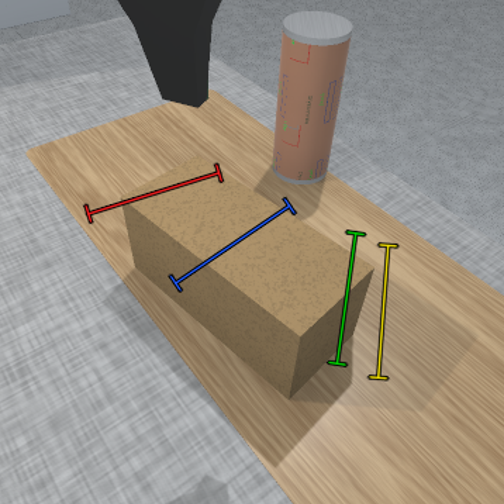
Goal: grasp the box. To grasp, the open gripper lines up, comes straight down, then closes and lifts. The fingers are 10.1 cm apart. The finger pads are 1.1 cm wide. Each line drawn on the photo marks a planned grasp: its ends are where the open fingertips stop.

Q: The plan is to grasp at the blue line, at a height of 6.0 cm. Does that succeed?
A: Yes.
